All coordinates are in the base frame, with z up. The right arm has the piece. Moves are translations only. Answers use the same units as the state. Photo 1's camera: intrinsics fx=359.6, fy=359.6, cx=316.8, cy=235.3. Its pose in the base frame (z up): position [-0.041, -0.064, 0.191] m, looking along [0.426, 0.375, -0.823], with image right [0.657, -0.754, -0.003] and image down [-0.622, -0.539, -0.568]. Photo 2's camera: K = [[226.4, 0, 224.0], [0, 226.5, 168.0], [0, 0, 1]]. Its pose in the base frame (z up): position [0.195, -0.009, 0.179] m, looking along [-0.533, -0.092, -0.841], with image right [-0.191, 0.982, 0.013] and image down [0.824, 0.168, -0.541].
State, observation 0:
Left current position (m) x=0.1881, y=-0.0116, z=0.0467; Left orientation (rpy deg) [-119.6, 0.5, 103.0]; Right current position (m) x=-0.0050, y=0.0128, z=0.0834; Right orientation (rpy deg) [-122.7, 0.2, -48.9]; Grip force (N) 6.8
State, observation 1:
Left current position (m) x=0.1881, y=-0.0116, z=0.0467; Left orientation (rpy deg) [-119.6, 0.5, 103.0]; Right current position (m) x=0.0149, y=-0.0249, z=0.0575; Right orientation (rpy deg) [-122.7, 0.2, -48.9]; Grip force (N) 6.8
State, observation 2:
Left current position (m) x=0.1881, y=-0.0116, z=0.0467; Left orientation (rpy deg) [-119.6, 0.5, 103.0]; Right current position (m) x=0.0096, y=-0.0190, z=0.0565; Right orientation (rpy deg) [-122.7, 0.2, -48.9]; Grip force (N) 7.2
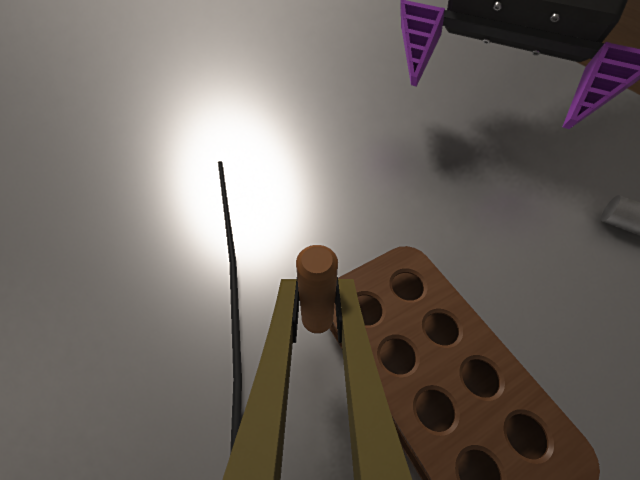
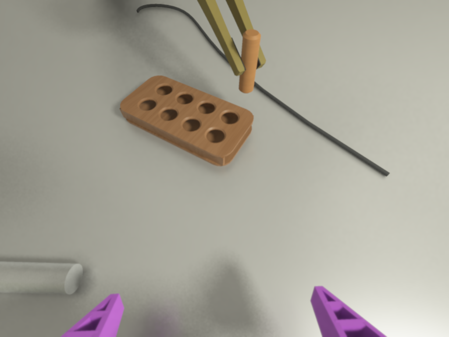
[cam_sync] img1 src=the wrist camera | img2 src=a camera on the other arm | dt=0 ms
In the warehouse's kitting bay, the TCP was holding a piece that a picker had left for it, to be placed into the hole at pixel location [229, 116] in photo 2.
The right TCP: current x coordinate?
0.0096 m

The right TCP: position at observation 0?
x=-0.0050, y=0.0128, z=0.0834

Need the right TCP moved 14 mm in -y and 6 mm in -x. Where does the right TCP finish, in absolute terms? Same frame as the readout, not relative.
x=0.0036, y=-0.0330, z=0.0565
